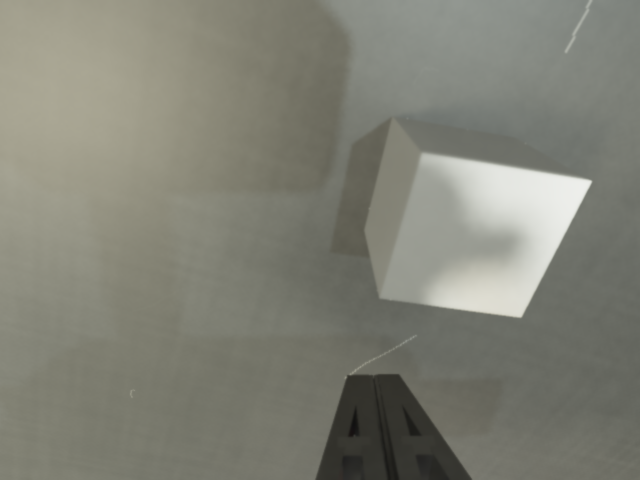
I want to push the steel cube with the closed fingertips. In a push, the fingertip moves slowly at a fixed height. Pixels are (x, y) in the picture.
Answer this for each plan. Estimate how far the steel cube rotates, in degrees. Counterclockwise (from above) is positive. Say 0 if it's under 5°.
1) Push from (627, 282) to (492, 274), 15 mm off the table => -24
